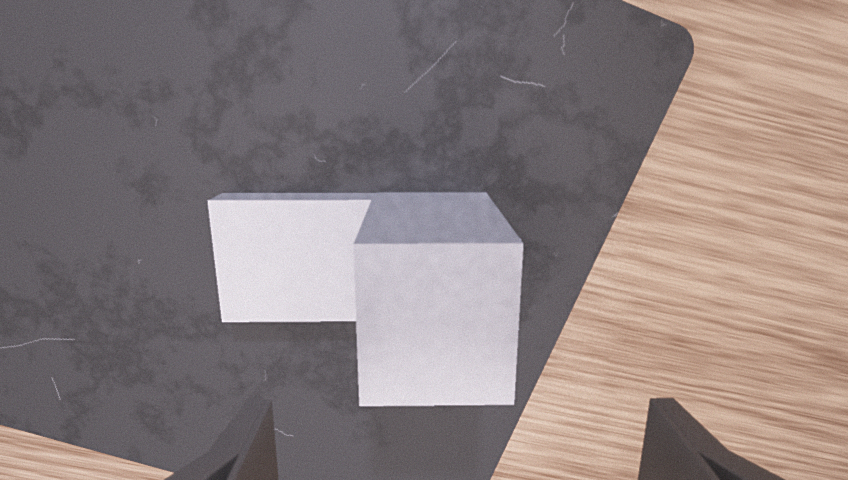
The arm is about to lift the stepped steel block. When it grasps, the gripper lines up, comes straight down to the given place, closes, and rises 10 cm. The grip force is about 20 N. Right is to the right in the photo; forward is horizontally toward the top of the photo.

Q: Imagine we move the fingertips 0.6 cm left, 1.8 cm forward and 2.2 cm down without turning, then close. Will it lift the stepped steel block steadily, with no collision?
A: Yes

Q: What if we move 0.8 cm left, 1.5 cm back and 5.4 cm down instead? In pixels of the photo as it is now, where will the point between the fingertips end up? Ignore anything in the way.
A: (421, 372)

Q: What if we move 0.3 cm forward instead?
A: (460, 429)

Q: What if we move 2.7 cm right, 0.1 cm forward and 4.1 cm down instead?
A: (542, 343)

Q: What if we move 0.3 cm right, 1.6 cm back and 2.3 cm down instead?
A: (464, 434)

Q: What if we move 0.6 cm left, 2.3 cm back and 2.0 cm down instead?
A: (428, 466)
